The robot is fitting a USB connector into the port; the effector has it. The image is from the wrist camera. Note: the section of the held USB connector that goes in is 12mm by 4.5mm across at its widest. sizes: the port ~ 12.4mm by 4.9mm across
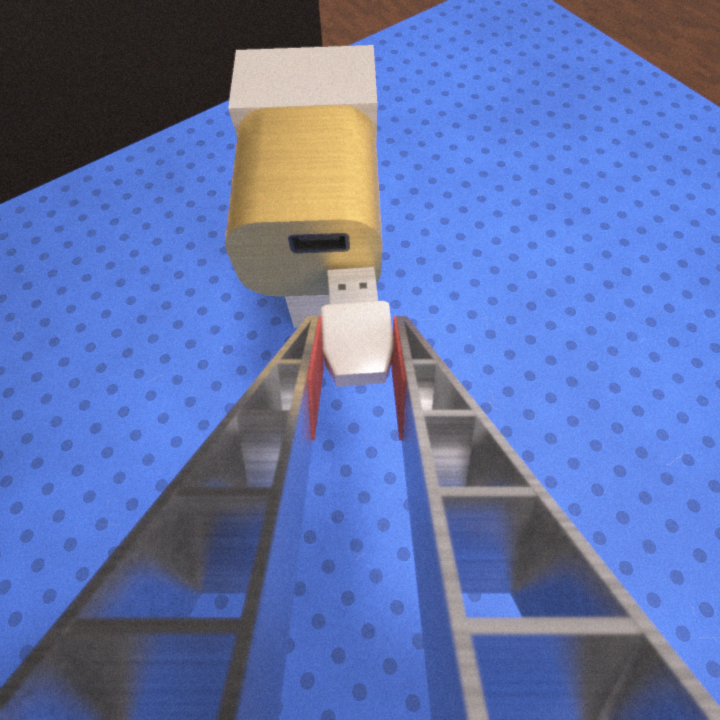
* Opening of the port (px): [319, 243]
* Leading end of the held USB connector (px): [351, 273]
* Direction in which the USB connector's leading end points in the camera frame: [-0.08, -0.90, 0.44]

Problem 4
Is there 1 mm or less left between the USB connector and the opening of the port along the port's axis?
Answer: Yes
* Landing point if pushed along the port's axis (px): [351, 271]

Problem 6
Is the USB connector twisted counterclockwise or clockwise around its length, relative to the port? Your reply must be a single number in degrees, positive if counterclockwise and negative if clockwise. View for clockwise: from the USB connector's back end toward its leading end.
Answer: -1

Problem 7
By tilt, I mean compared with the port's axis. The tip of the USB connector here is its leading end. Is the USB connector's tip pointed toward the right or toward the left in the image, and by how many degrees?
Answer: Toward the left, 3°

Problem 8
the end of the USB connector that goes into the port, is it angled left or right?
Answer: left

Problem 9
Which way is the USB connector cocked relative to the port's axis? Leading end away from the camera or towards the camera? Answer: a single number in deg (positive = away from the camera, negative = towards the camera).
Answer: 1

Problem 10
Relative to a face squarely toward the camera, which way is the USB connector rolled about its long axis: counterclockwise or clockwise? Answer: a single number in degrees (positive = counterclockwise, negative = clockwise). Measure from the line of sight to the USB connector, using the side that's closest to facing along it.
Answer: -2

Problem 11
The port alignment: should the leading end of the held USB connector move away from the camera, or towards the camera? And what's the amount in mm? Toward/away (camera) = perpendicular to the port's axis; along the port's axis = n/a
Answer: Towards, 11.1 mm

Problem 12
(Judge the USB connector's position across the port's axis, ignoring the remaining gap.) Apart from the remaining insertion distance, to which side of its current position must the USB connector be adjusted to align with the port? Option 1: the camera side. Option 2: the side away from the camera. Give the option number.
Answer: 1
